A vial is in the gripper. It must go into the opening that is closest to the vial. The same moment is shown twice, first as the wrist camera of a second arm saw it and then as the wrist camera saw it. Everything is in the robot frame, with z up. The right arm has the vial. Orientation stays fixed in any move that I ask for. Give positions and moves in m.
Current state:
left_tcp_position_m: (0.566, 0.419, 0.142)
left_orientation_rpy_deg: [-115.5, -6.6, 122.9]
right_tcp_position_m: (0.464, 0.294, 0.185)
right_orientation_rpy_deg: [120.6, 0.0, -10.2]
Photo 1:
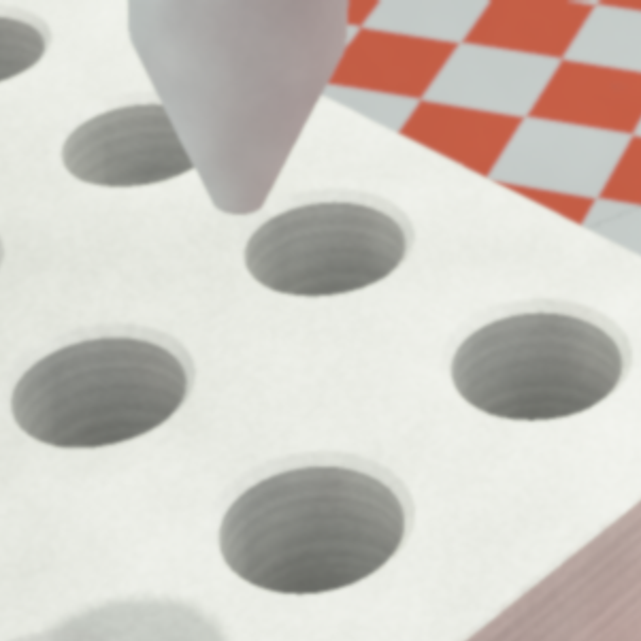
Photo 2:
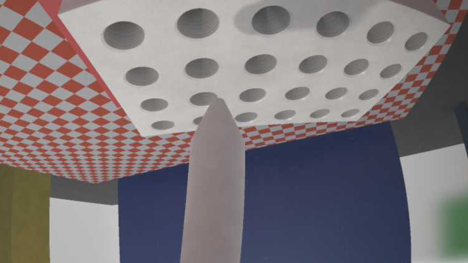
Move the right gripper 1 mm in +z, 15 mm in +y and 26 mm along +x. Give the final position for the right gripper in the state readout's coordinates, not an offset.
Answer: (0.490, 0.309, 0.186)
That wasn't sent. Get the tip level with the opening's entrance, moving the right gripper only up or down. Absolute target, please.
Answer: (0.464, 0.294, 0.145)
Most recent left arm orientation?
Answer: [-115.5, -6.6, 122.9]
